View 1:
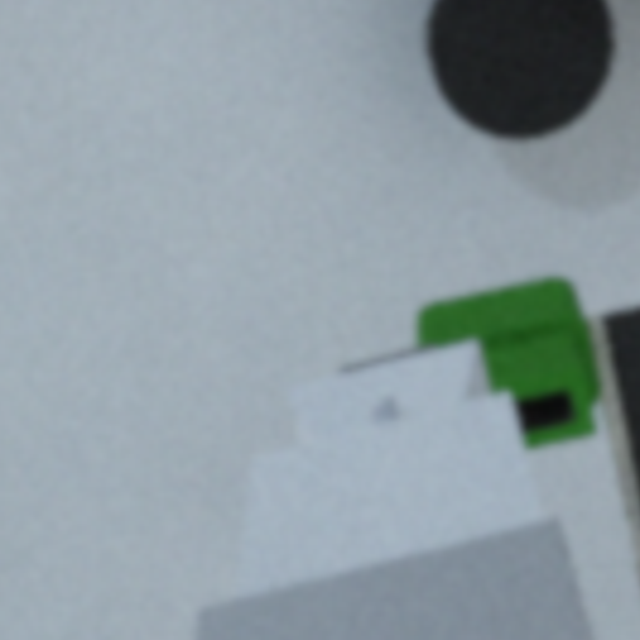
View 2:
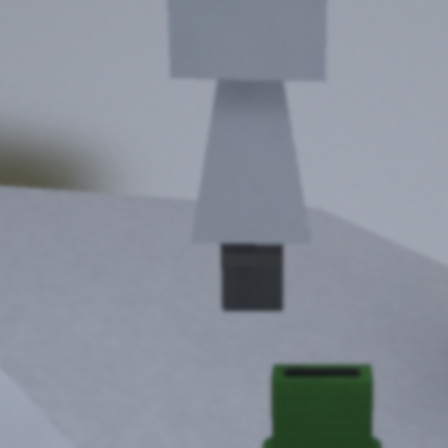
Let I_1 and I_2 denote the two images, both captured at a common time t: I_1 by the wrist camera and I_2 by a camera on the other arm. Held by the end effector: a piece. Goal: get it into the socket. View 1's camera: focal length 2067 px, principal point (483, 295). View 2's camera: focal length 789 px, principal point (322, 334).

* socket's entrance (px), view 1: (518, 417)
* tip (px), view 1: (389, 364)
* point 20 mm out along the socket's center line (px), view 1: (536, 507)
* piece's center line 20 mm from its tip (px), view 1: (397, 453)
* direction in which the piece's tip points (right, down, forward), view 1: [-0.07, -0.27, 0.96]
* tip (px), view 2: (252, 309)
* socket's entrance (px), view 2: (322, 372)
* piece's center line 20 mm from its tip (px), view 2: (251, 149)
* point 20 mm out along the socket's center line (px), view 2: (322, 205)
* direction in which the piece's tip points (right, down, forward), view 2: [-0.02, 0.94, 0.33]
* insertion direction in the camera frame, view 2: [0.00, 0.95, 0.32]
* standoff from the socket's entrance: 5.3 mm
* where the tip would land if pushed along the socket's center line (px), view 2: (254, 348)
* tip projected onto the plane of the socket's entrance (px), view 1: (389, 344)
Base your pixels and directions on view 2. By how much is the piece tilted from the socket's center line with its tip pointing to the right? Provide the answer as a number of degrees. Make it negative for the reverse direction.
-1
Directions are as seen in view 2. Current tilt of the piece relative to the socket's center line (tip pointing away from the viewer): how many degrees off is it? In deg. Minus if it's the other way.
1
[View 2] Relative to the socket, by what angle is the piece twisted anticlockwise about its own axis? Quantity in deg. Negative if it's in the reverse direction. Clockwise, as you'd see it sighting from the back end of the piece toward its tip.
2
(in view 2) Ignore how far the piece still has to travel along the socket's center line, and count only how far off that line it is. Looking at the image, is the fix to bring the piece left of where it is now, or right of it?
The fix is to bring it right.
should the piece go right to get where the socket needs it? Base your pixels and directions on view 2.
yes
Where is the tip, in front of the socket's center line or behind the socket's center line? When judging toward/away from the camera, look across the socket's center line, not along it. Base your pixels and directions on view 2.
behind
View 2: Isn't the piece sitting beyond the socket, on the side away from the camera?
Yes
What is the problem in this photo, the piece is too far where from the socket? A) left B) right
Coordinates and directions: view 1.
A
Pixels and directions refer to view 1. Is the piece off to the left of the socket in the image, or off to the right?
It's off to the left.
